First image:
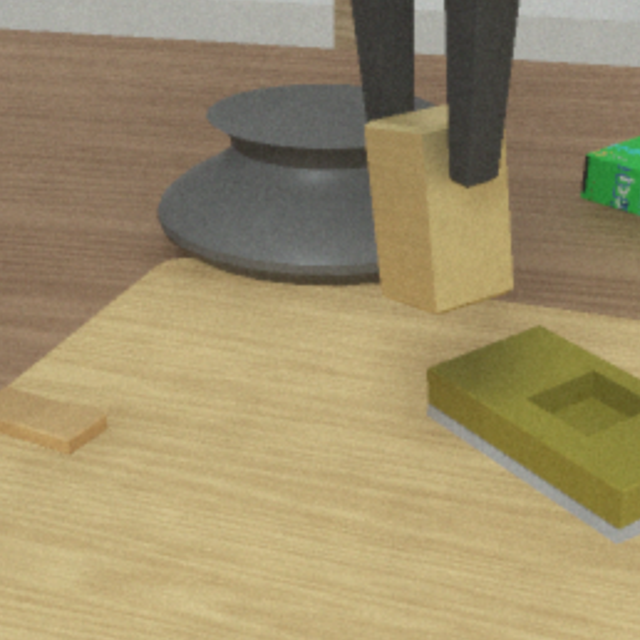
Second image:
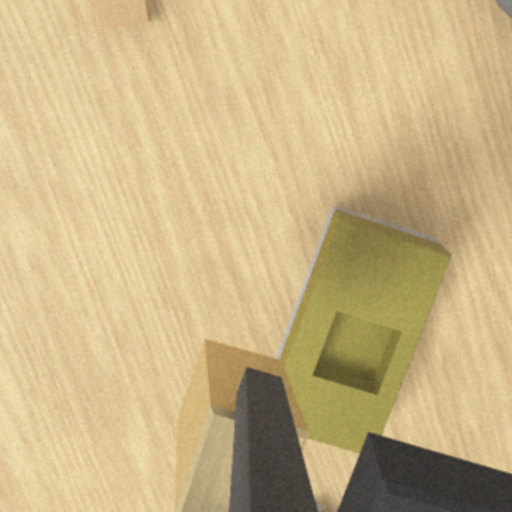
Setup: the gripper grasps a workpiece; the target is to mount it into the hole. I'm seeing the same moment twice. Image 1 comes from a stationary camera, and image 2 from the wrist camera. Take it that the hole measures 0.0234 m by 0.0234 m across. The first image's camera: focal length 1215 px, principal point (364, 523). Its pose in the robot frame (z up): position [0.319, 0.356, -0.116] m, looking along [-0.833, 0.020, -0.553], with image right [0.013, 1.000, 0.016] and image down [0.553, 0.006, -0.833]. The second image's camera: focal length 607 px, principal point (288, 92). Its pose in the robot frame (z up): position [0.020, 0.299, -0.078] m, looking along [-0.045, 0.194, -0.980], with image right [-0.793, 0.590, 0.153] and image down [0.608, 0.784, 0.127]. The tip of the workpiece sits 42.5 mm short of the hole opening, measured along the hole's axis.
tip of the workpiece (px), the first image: (447, 296)
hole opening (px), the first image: (591, 402)
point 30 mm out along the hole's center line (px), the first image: (598, 293)
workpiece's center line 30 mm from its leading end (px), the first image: (435, 155)
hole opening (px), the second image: (357, 353)
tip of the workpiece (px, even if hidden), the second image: (229, 387)
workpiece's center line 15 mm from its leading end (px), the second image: (234, 416)
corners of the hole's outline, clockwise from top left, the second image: (336, 311), (402, 331), (377, 395), (312, 375)
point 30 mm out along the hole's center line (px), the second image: (377, 410)
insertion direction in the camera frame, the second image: [-0.08, -0.10, 0.99]
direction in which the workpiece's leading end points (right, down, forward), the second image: [-0.17, 0.04, 0.98]
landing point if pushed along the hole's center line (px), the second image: (232, 310)
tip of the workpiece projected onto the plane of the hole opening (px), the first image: (449, 459)

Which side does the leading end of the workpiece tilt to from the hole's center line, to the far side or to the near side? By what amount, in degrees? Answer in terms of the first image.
near side, 9°

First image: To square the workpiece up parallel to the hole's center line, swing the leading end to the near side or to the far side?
far side

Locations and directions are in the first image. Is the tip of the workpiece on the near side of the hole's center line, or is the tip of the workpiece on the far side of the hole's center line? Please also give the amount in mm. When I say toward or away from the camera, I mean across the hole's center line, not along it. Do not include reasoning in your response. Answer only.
near side, 28 mm

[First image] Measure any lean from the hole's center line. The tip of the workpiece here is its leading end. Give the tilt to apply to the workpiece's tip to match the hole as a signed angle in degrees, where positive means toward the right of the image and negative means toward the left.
-4°

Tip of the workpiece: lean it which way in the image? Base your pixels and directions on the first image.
Left

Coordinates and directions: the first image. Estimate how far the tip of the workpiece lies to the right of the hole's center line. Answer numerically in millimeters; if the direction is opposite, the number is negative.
-34

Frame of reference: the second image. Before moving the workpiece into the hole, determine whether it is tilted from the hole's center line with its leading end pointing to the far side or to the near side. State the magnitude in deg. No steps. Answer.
far side, 7°

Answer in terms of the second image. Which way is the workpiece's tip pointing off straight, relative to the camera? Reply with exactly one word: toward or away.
away
